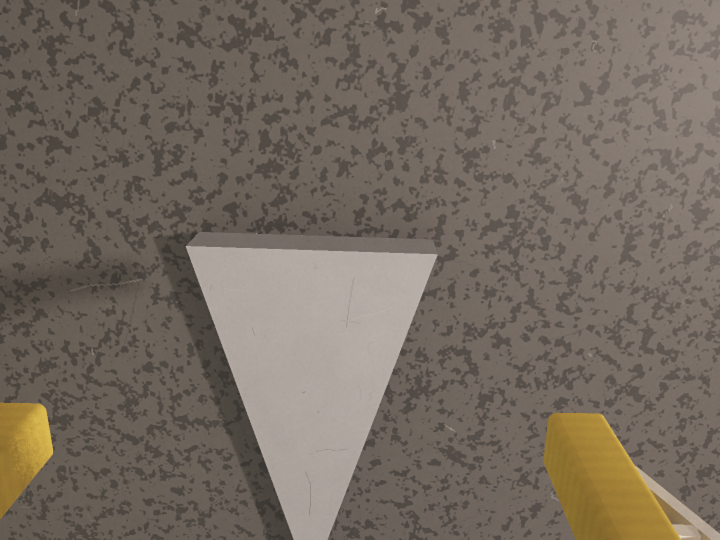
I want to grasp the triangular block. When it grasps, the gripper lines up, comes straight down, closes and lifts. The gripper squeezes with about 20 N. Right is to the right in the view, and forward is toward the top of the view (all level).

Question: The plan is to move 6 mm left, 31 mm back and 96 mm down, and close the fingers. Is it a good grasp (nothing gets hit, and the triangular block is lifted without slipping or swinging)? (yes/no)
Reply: yes
